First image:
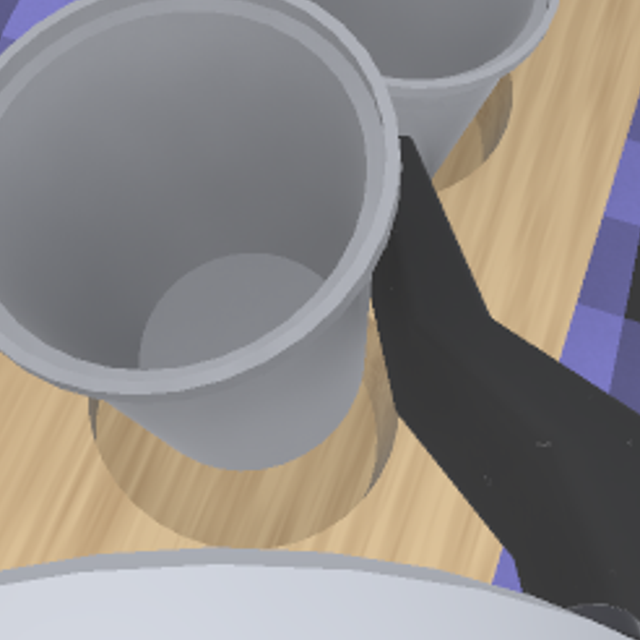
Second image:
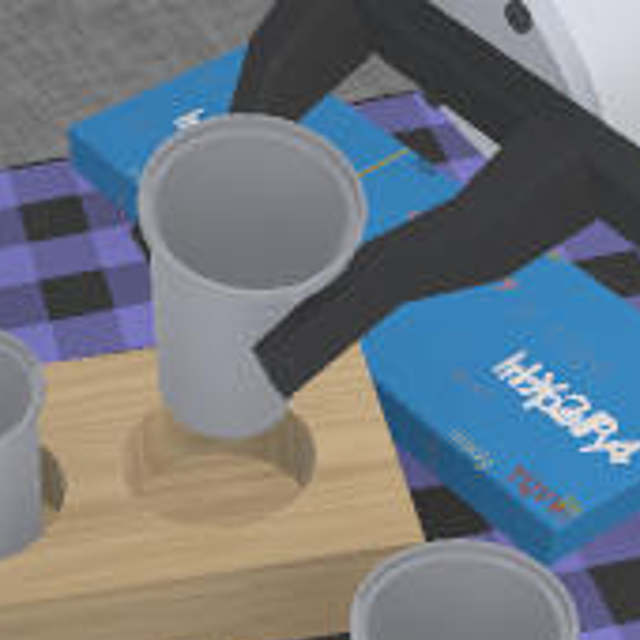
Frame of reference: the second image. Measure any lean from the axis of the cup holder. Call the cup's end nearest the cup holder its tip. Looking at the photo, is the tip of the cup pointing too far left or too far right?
It's pointing too far left.
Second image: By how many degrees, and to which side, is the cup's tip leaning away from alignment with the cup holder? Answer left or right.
6 degrees, left
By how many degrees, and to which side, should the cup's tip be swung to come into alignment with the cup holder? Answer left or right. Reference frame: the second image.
6 degrees, right
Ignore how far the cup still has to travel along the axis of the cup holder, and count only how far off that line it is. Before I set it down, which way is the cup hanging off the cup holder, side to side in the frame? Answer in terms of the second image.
Right
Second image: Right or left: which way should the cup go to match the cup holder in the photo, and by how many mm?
Left, 1.9 mm
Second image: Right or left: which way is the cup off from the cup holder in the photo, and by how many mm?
Right, 1.9 mm
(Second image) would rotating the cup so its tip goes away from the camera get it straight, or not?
no
